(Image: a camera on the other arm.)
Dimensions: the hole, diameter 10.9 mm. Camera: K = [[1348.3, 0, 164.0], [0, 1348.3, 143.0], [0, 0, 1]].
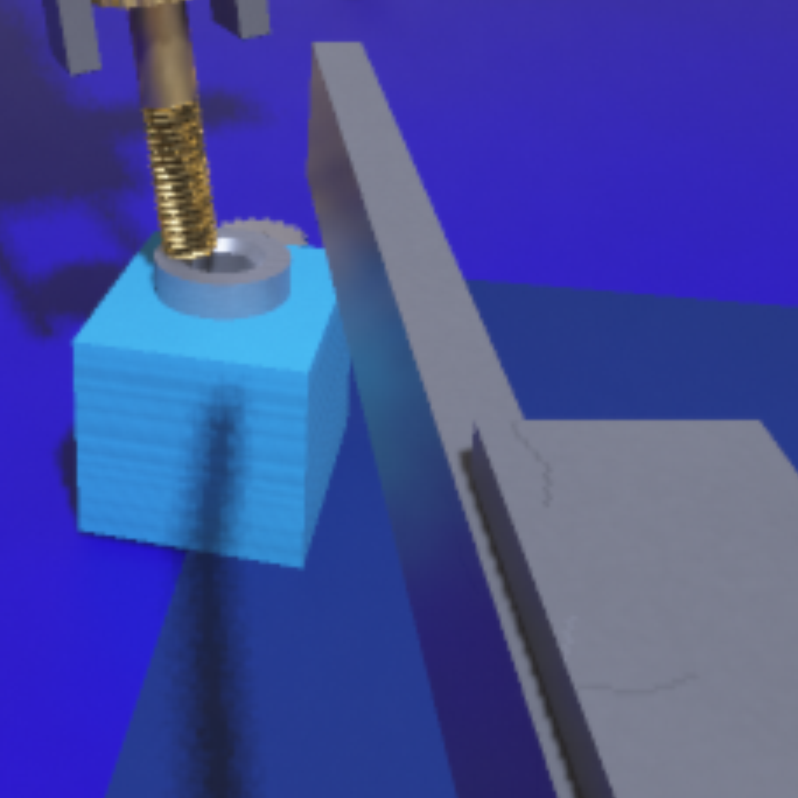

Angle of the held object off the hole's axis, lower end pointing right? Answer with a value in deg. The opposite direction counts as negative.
7.2
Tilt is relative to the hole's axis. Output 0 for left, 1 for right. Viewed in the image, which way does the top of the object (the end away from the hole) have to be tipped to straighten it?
1
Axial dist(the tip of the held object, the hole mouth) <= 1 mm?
Yes
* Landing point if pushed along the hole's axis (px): (190, 252)
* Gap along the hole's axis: 0.7 mm
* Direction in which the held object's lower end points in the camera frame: [0.13, 0.93, 0.33]
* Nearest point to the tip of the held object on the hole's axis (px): (222, 251)
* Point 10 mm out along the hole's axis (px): (223, 201)
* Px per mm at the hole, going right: 5.8
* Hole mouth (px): (222, 255)
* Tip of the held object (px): (190, 248)
